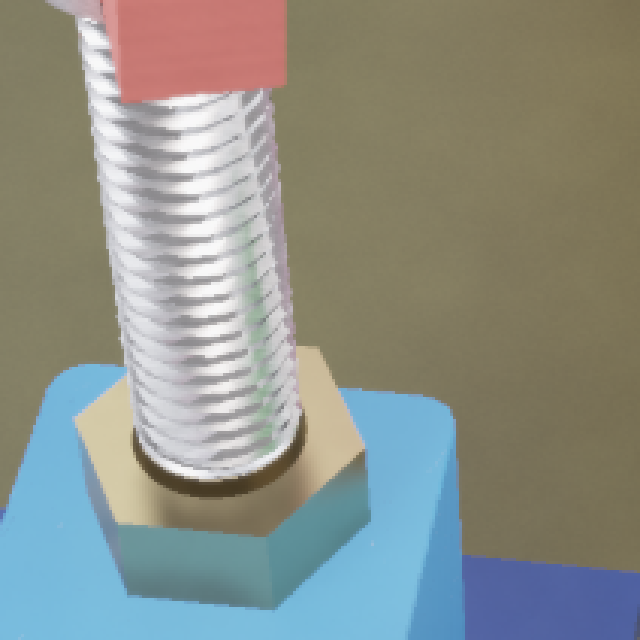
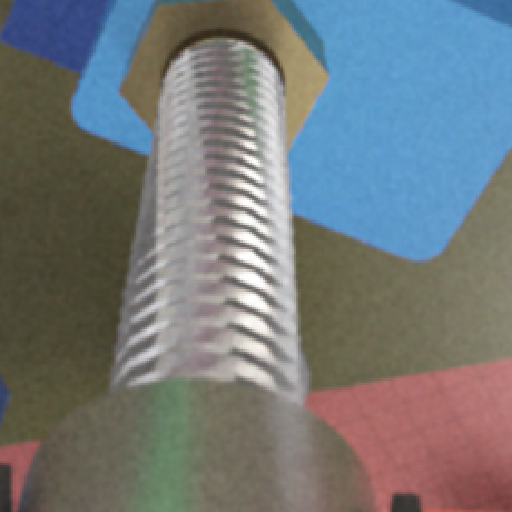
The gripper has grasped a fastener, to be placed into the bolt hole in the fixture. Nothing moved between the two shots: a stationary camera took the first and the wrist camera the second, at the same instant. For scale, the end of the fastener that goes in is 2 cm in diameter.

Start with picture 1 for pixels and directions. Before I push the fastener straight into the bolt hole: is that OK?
Yes. It's lined up and straight, so slide it straight in.
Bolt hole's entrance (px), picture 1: [219, 432]
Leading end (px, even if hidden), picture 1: [218, 422]
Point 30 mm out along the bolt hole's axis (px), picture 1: [198, 252]
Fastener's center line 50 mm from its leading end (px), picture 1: [181, 109]
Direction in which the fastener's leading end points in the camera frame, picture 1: [-0.03, 0.71, 0.70]
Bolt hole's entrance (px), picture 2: [222, 85]
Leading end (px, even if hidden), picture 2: [222, 90]
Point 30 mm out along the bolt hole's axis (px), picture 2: [216, 193]
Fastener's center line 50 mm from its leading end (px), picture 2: [210, 307]
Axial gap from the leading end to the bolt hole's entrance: 1.7 mm
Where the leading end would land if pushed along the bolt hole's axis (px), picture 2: [222, 85]
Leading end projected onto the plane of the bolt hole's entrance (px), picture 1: [219, 432]
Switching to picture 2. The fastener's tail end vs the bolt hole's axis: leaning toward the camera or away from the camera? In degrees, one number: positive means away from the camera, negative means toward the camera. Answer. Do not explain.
0
